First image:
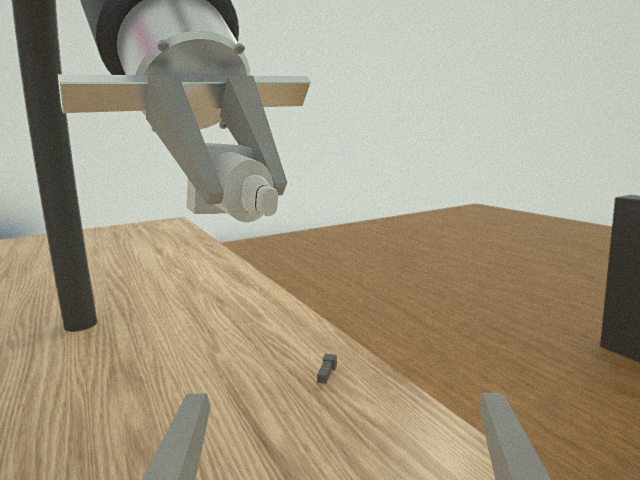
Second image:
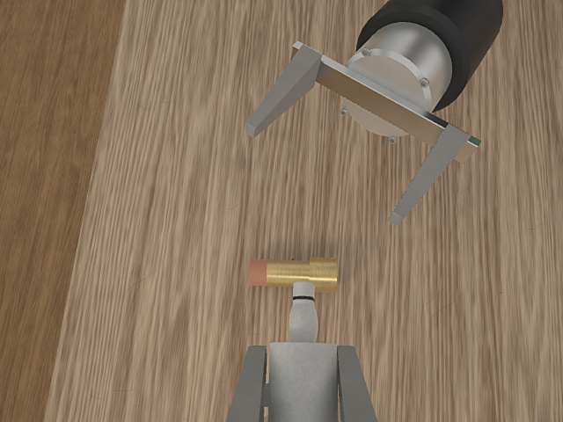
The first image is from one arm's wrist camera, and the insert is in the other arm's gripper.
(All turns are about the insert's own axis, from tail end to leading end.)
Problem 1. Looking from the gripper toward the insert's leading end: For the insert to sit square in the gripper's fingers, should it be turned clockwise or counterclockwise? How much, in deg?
7° clockwise
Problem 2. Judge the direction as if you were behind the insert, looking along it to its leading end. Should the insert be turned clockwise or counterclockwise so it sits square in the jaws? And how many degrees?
7° clockwise
